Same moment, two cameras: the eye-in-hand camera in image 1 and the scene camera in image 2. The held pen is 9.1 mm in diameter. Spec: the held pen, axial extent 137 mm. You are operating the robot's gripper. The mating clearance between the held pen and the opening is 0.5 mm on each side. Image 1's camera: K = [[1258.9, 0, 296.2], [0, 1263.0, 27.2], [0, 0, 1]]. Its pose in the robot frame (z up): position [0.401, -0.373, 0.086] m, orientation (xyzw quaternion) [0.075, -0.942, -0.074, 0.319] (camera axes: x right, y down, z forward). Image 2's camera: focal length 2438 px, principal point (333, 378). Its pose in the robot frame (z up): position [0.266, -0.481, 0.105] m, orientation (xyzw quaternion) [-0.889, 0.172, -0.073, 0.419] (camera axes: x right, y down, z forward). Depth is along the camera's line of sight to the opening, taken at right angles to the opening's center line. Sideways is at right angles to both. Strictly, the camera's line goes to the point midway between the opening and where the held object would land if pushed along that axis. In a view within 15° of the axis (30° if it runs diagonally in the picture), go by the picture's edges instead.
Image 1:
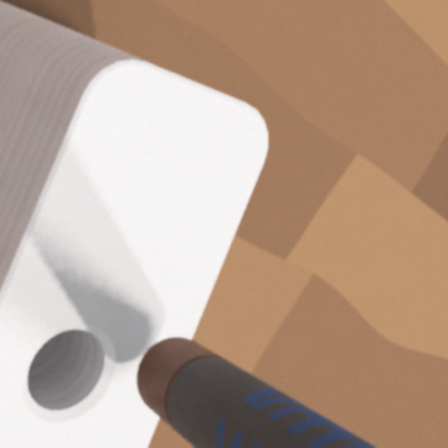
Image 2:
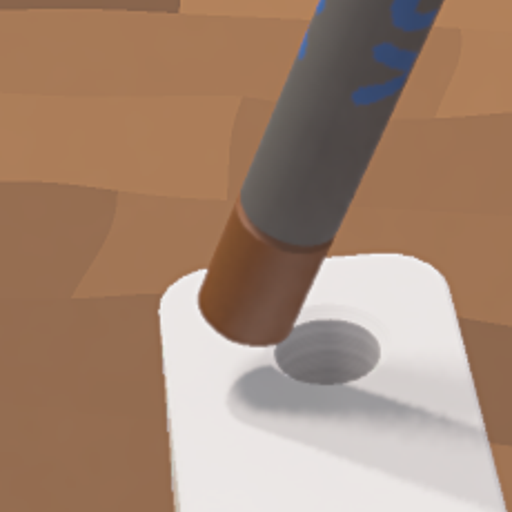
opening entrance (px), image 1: (70, 373)
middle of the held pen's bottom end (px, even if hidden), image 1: (171, 374)
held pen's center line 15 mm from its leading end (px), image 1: (212, 402)
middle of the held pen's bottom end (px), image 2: (242, 317)
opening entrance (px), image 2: (327, 343)
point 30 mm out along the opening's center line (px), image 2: (321, 68)
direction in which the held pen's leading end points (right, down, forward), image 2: [-0.32, 0.66, 0.67]
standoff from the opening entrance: 0.007 m
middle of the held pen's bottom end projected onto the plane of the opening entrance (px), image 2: (245, 381)
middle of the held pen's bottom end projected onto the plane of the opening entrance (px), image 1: (140, 349)

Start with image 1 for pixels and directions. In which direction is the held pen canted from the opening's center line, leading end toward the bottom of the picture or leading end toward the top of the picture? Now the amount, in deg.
0°

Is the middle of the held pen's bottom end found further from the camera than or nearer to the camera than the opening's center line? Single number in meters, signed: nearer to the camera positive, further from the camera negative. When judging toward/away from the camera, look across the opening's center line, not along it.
-0.006

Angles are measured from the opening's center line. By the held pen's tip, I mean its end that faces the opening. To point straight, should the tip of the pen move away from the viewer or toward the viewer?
toward

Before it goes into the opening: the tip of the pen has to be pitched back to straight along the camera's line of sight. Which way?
Toward the lens

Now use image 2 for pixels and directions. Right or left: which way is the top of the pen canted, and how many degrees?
Right, 20 degrees

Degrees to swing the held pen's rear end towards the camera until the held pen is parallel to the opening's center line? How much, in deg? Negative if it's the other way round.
-7

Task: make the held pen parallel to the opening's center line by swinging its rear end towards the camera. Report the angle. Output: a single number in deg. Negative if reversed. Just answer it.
-7
